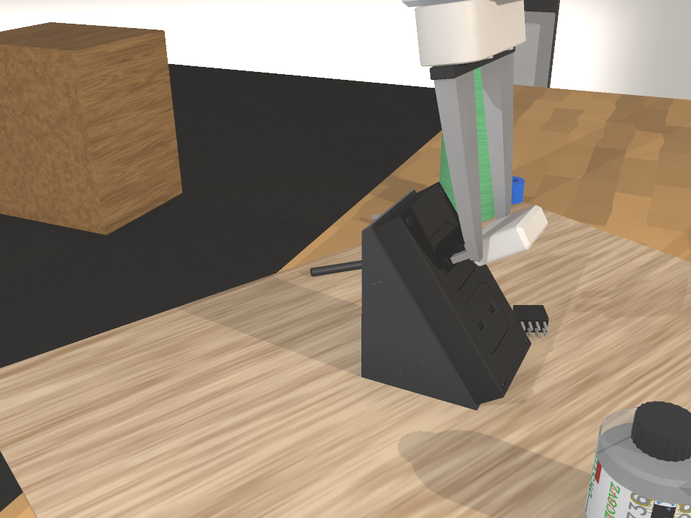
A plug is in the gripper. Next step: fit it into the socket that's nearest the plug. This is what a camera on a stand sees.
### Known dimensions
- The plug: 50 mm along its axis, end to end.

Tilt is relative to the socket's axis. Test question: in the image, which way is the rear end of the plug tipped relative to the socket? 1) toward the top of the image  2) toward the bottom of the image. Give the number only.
2
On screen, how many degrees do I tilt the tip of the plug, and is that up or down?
3°, down
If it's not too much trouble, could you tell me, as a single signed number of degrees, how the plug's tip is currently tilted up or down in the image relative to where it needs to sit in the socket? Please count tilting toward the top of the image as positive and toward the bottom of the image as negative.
+3°
